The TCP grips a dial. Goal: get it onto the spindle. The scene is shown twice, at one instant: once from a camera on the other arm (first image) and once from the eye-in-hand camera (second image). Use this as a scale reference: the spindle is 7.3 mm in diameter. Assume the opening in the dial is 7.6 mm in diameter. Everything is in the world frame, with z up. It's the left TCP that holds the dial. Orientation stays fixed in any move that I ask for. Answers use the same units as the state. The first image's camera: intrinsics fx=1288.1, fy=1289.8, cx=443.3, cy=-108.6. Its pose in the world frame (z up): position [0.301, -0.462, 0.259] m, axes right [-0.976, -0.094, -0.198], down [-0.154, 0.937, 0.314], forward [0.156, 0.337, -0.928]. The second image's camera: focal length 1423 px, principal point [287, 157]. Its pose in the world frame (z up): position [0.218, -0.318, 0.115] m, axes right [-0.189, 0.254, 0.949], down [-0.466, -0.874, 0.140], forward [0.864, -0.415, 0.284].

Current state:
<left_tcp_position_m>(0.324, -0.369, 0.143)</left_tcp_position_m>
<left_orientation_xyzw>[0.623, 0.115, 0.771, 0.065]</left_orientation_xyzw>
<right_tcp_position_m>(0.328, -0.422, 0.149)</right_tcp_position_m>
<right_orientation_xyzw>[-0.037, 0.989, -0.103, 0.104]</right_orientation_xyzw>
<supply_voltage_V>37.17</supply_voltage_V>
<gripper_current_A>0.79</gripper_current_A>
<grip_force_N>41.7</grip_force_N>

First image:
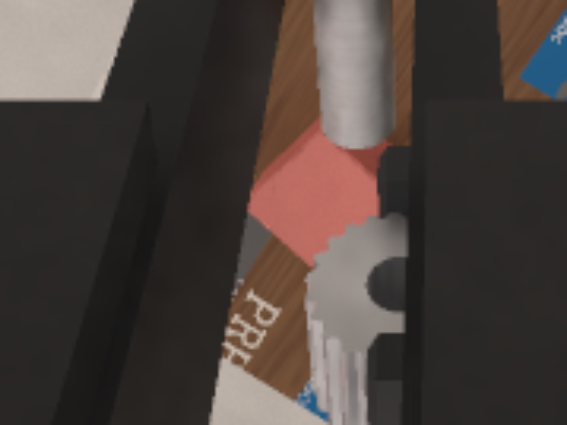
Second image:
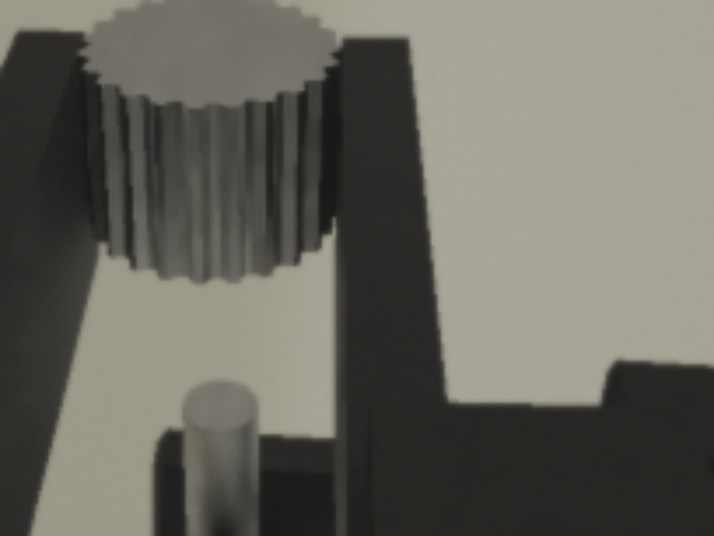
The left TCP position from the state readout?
(0.324, -0.369, 0.143)
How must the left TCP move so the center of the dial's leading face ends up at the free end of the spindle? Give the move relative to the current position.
(0.005, -0.023, 0.007)
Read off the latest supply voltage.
37.17 V
